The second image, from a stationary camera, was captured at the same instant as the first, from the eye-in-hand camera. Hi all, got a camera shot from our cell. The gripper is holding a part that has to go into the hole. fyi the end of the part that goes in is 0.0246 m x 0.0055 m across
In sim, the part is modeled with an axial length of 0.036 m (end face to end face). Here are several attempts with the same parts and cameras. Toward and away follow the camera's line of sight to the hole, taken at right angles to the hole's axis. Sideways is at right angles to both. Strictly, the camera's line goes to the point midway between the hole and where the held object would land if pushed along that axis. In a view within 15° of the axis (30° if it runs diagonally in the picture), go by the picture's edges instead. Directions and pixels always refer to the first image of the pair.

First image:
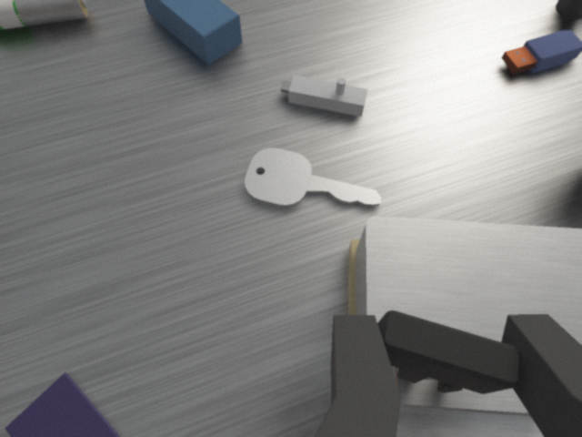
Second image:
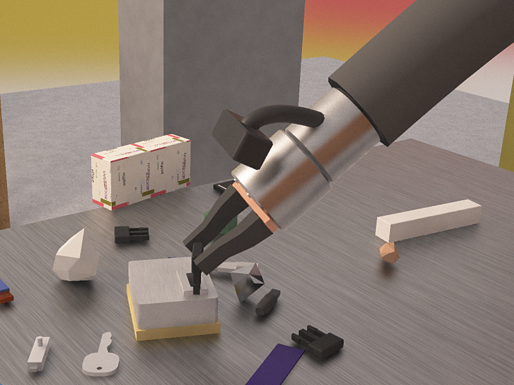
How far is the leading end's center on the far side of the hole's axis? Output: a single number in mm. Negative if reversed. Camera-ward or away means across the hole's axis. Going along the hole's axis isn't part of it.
-16

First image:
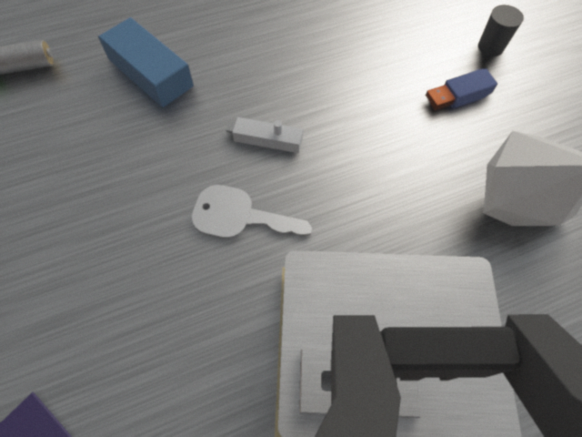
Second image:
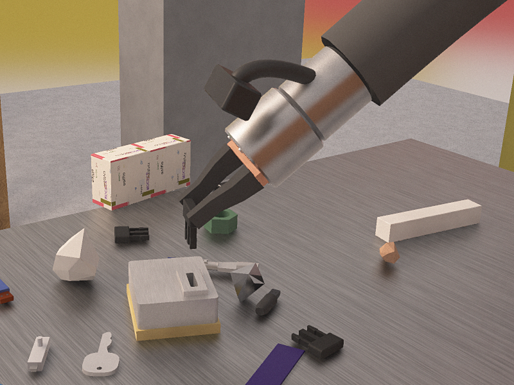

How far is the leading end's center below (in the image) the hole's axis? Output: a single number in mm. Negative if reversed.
0

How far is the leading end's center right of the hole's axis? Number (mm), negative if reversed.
9

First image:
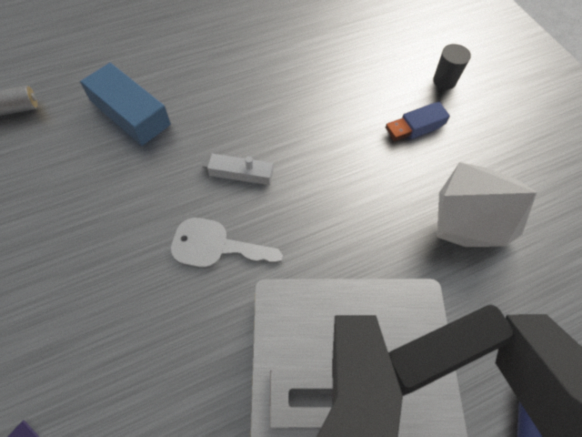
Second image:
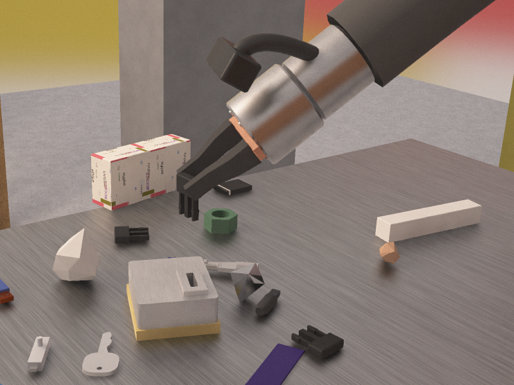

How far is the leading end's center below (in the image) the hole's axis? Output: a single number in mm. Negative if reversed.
-1

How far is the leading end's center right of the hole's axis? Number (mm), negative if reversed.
17

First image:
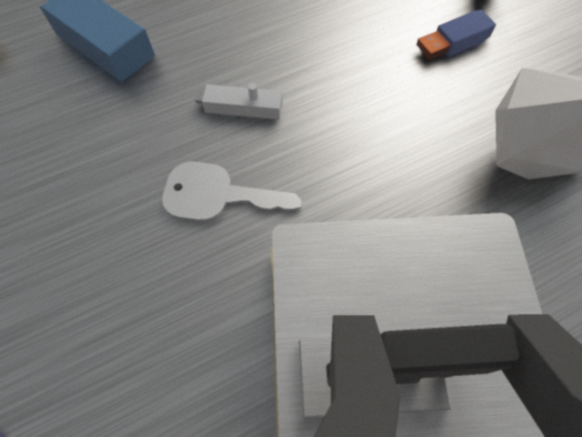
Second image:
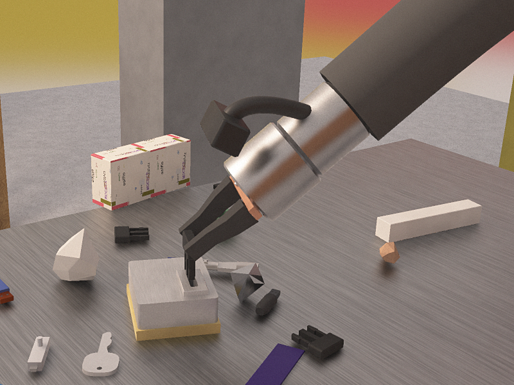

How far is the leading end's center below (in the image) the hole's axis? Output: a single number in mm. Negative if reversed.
-1

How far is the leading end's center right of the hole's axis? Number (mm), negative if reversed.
10
